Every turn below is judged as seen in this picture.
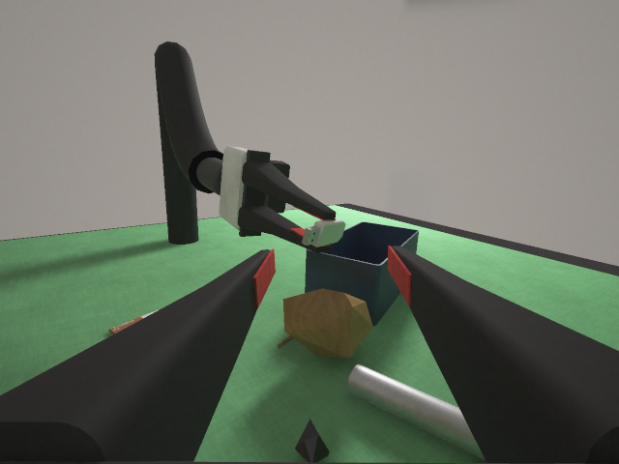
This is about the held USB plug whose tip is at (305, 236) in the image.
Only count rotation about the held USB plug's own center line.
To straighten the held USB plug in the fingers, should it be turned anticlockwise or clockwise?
anticlockwise
